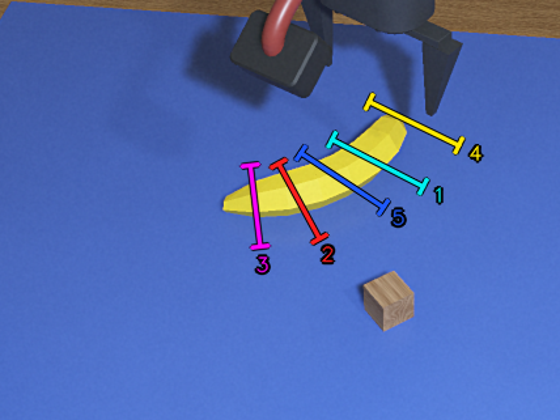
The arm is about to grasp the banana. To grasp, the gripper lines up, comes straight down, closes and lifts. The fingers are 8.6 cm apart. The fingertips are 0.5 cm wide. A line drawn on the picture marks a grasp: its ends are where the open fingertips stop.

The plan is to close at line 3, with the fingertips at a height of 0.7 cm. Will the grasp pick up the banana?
Yes
